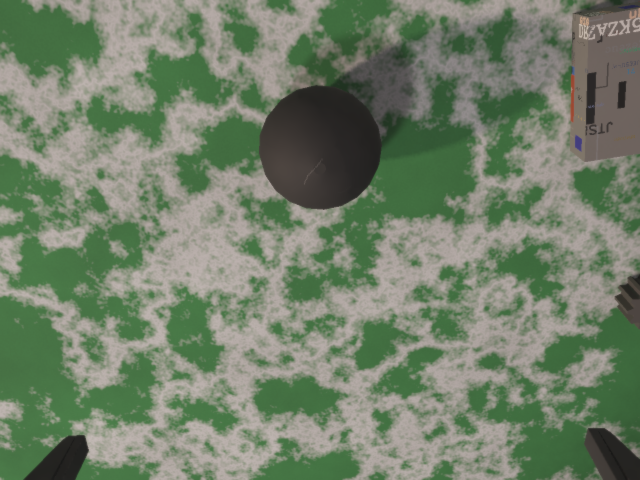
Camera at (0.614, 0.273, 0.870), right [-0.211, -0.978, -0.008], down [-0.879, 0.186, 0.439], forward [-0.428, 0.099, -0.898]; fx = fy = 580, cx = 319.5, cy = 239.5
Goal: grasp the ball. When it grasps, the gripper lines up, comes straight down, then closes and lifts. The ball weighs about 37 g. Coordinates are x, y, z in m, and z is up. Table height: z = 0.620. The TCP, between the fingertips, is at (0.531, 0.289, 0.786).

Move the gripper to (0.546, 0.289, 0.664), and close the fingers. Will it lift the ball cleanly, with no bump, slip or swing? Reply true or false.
false

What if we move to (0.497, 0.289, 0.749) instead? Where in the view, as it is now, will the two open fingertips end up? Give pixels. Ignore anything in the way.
(183, 430) and (532, 426)
